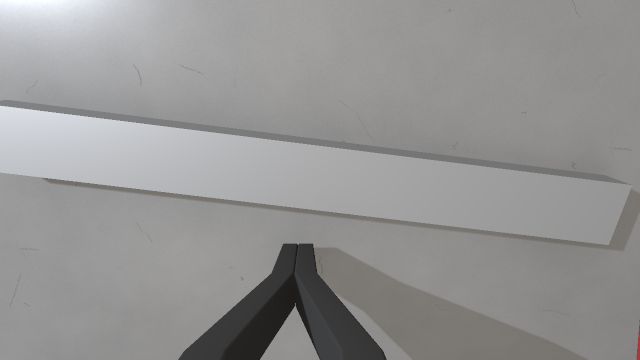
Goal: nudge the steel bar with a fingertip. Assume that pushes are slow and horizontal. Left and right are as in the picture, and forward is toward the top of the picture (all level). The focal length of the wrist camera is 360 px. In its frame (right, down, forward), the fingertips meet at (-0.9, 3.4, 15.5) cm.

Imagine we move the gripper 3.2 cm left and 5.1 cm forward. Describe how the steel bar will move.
It slides, and turns clockwise by about 10° (seen from above).
